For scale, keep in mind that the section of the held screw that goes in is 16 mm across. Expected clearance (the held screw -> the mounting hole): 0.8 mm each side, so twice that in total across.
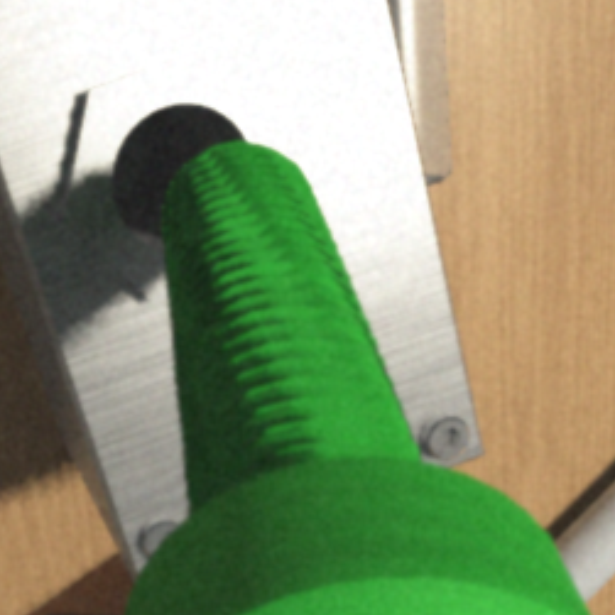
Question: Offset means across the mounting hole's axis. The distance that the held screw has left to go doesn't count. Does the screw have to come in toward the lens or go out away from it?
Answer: in
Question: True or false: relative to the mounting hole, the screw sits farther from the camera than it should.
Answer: True
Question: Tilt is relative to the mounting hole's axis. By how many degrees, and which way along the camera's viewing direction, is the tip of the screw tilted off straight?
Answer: 5° away from the camera
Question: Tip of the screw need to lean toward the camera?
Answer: Yes
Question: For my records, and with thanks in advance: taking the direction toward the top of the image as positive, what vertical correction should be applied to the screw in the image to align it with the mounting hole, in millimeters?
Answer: +2 mm
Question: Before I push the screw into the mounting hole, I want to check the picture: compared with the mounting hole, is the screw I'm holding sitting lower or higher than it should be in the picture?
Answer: lower
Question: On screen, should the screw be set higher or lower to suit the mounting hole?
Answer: higher
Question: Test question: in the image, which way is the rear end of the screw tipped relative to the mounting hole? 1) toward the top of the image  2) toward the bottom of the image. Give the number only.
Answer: 2
